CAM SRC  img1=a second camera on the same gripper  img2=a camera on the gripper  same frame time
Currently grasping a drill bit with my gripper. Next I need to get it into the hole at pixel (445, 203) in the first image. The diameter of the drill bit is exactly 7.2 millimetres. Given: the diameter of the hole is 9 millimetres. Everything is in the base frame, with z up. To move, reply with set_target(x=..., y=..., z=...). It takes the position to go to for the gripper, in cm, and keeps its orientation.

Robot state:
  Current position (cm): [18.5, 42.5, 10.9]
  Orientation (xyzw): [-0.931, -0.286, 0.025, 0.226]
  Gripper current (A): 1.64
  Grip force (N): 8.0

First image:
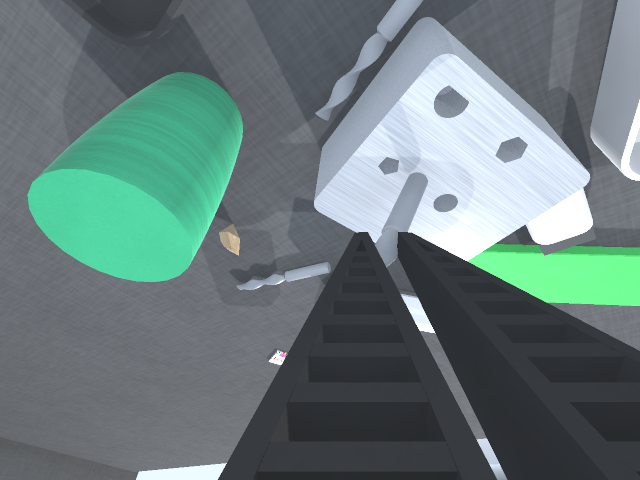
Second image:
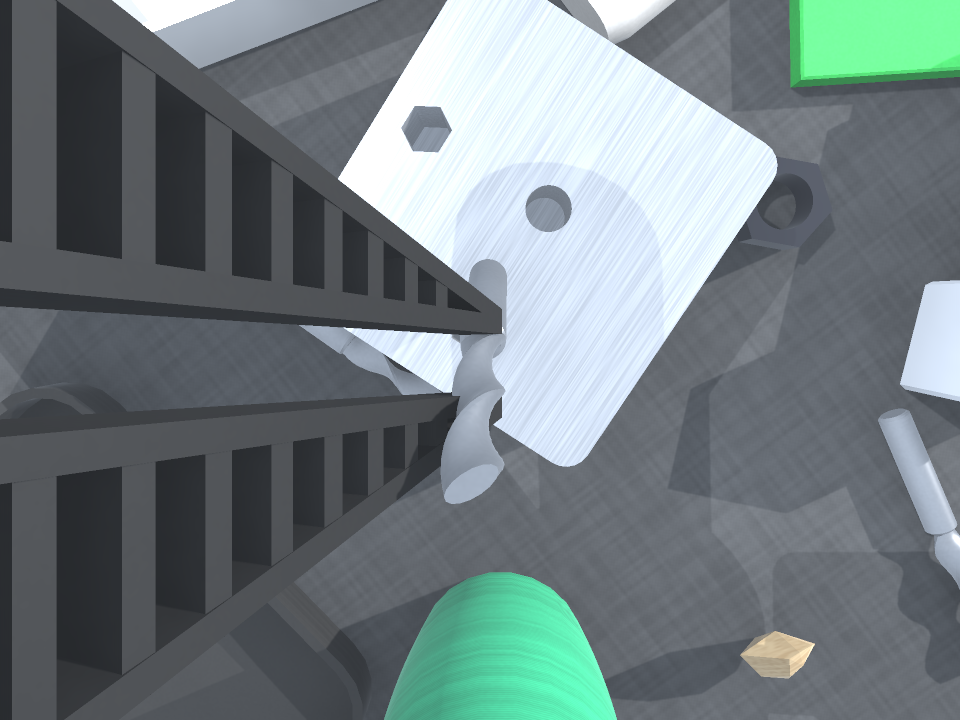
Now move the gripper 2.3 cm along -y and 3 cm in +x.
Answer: set_target(x=21.5, y=40.2, z=10.9)
